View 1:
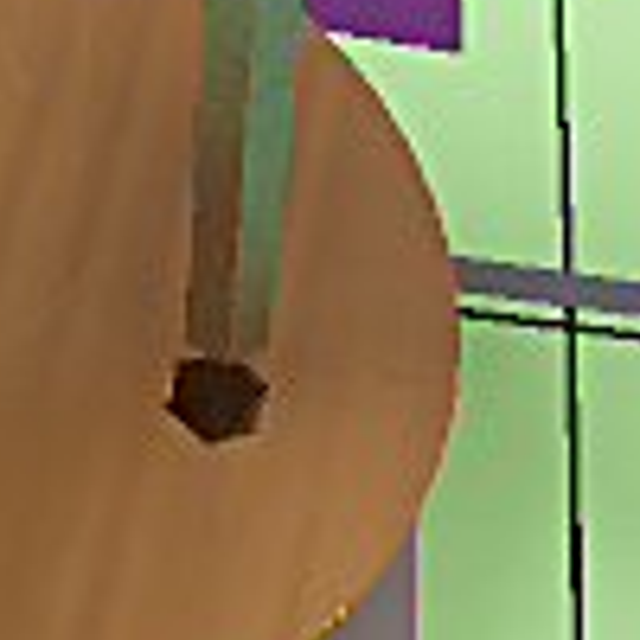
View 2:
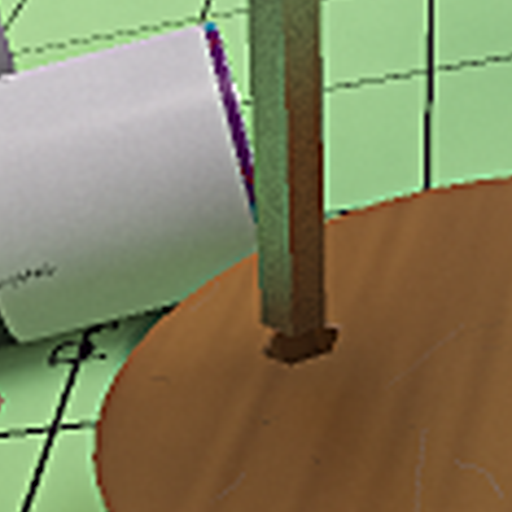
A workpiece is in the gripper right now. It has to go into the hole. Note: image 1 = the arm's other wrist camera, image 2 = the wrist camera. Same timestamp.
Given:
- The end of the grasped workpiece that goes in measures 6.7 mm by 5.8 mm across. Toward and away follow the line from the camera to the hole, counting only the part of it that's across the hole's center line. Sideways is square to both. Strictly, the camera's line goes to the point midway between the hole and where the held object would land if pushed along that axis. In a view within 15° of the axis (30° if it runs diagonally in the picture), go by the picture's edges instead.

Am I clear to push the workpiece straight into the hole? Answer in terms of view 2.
No. Swing the workpiece's rear end 10 deg to the left and 13 deg further from the camera, pivoting on its leading end. Twist it 11 deg clockwise, as seen from its rear end. Shift the workpiece 3.2 mm further from the camera. Then guide it straight in.
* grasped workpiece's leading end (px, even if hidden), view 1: (226, 329)
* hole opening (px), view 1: (216, 395)
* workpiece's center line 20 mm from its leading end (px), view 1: (240, 149)
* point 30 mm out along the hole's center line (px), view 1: (336, 208)
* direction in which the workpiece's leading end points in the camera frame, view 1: [-0.02, 0.75, 0.66]
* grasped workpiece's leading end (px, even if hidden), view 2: (293, 315)
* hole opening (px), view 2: (302, 340)
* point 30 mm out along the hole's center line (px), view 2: (225, 48)
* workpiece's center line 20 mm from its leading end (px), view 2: (288, 136)
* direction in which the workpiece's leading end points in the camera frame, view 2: [0.00, 0.83, 0.56]
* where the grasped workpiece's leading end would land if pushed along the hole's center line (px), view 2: (305, 357)
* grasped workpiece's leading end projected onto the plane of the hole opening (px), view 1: (210, 355)

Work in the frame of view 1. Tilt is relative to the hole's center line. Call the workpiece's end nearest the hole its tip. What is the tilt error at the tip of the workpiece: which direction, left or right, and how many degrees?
Right, 16°

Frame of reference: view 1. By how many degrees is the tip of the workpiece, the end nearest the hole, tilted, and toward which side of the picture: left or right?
16° to the right
